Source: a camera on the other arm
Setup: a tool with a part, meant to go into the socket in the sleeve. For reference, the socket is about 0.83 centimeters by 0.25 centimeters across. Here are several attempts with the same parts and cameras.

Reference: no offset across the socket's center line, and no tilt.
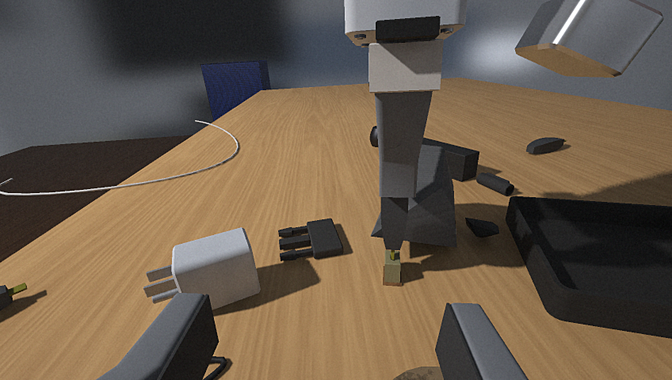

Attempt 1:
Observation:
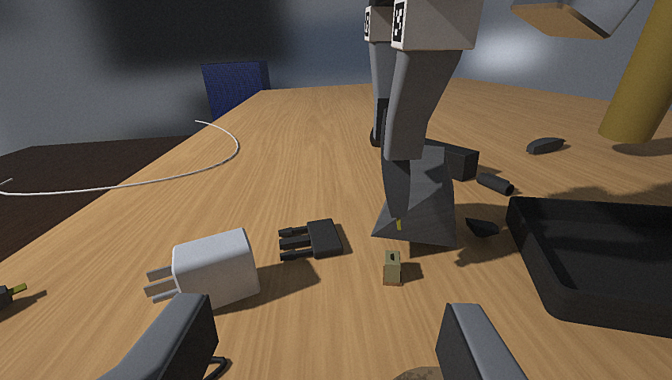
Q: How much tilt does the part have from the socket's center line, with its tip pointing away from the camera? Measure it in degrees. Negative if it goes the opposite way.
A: -12

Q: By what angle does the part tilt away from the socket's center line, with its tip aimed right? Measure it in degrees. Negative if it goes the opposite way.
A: 5
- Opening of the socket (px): (392, 256)
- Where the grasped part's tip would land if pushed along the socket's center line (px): (397, 260)

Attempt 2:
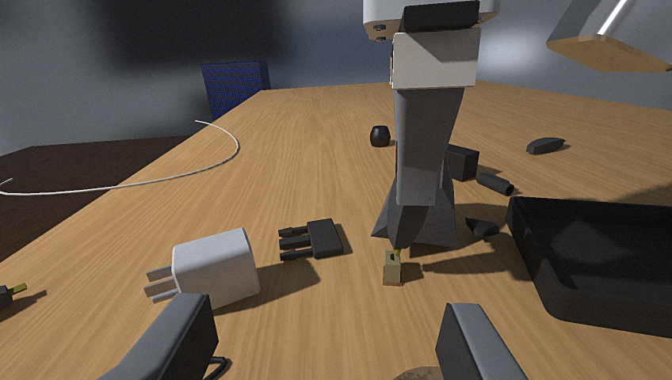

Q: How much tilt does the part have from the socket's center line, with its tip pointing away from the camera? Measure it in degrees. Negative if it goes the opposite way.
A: 13

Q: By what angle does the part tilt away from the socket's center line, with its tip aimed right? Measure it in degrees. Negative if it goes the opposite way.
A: -9
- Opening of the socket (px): (392, 256)
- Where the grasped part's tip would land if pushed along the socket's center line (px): (395, 257)

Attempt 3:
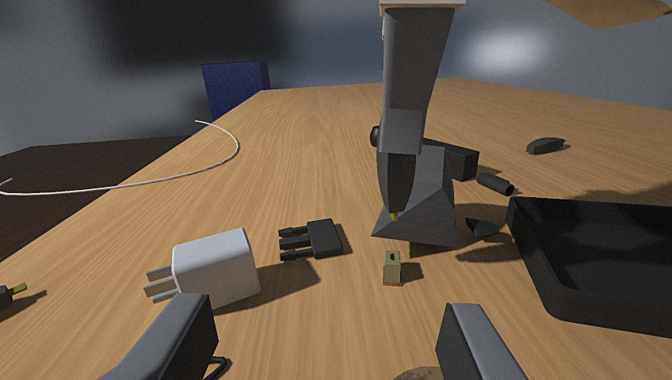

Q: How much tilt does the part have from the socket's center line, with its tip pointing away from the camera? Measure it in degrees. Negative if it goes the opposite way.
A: 11

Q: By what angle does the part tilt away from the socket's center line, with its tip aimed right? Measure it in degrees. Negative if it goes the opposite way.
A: 0
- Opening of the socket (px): (392, 256)
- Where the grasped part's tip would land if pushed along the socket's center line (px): (392, 256)
